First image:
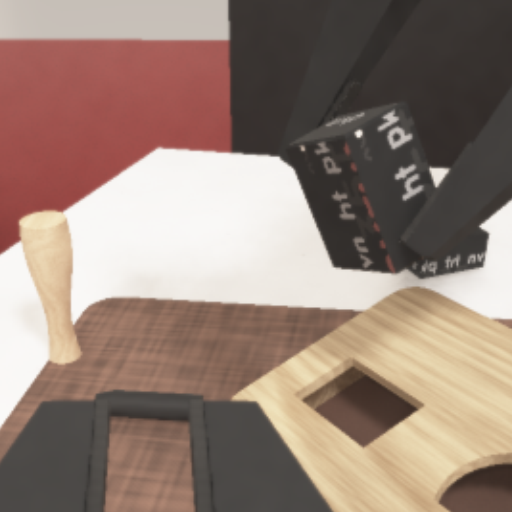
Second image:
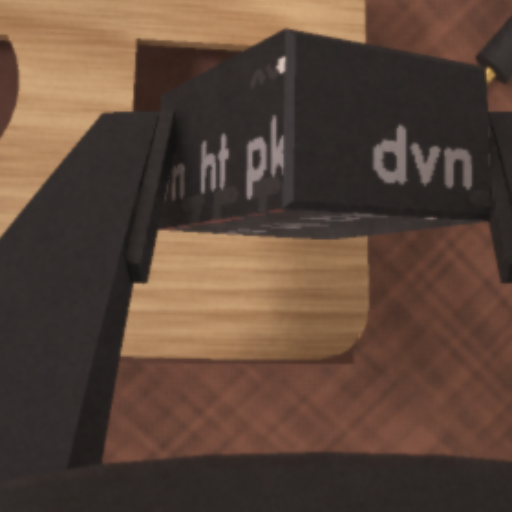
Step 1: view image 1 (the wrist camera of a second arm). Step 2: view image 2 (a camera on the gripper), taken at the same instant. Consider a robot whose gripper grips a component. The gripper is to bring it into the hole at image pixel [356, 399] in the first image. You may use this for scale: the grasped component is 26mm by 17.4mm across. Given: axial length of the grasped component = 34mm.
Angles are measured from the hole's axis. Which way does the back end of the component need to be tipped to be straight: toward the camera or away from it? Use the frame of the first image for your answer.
The back end needs to be tipped toward the camera.
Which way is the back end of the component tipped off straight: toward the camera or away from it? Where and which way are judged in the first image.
The back end is tipped away from the camera.
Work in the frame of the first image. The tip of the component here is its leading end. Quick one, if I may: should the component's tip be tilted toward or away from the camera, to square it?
Away
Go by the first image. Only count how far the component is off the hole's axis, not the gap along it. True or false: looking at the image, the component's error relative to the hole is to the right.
True
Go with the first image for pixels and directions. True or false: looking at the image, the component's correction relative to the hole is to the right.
False
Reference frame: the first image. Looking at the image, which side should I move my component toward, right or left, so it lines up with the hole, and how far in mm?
Left, 14.4 mm
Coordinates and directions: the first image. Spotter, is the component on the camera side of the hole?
No
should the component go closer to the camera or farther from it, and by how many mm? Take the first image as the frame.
closer to the camera, 11.9 mm
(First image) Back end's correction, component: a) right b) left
a
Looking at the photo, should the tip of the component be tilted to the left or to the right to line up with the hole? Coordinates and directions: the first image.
To the left.
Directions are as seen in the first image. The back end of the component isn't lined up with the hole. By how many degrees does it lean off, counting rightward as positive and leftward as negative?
-11°
